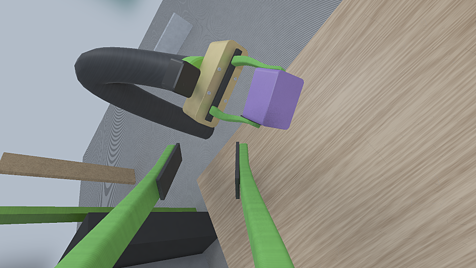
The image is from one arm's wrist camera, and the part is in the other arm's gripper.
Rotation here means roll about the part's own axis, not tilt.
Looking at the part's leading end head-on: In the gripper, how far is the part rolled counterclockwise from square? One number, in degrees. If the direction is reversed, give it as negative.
11
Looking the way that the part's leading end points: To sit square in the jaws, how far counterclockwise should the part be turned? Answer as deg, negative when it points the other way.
11
